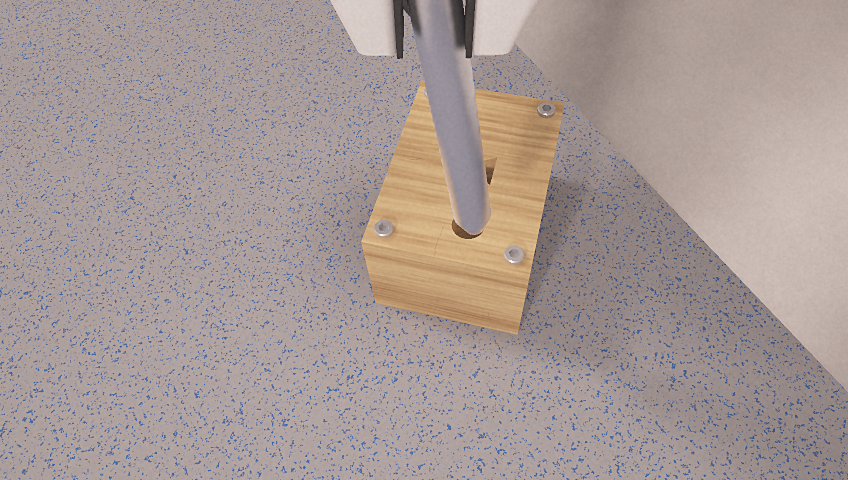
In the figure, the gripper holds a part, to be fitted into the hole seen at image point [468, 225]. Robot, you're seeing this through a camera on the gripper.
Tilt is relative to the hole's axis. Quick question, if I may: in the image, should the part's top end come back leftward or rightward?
It should come back 7° rightward.

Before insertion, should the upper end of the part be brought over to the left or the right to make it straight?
right

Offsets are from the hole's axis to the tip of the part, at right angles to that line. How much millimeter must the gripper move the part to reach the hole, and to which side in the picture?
1.8 mm to the left

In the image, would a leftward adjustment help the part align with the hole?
Yes

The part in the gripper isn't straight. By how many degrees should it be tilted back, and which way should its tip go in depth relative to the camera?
2°, tip away from the camera

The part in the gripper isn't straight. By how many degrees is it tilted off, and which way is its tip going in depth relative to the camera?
2°, tip toward the camera

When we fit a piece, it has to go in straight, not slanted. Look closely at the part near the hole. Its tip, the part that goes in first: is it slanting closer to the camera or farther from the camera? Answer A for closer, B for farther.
A

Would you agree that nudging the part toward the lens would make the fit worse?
Yes
